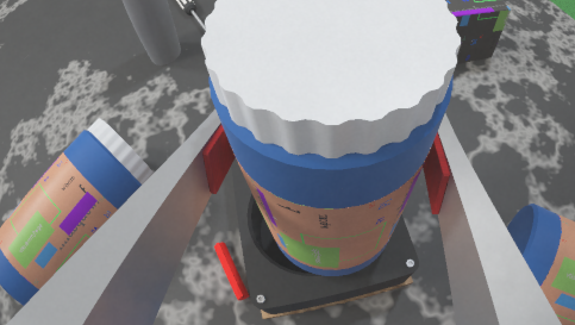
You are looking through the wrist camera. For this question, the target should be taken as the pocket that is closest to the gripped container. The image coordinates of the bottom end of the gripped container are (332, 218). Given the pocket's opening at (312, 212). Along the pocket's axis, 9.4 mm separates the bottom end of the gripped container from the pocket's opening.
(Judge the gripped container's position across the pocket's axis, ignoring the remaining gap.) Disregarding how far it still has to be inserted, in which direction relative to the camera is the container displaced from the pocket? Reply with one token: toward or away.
toward
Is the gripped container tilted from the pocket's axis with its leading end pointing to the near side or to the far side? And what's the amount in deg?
0.1 degrees to the far side
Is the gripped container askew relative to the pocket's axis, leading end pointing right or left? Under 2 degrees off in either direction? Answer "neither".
neither
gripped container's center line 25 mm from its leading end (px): (331, 200)
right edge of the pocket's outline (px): (373, 207)
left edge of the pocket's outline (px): (250, 215)
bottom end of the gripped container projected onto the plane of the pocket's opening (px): (332, 224)
